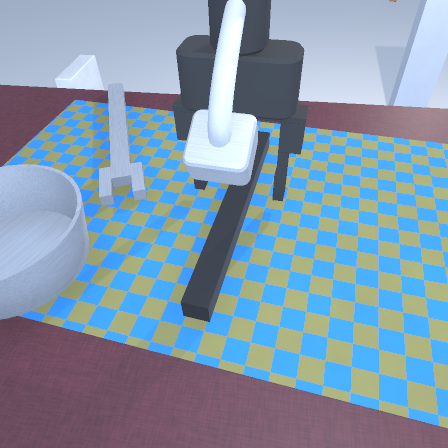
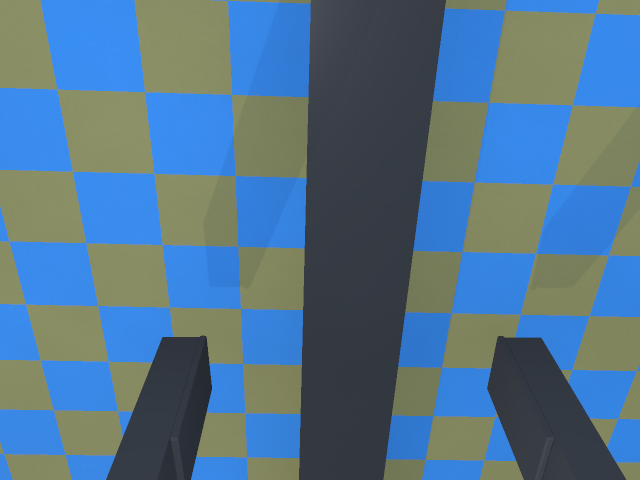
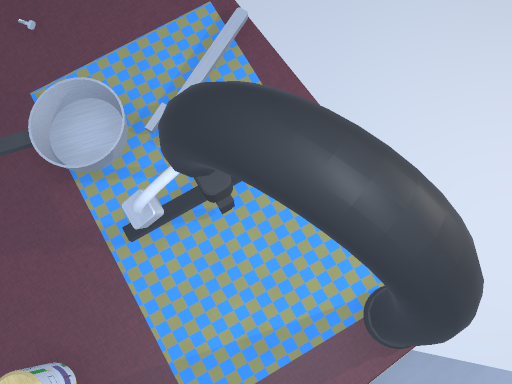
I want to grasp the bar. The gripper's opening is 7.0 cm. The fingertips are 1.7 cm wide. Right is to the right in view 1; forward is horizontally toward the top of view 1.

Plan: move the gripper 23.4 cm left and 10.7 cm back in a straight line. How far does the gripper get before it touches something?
About 3.0 cm
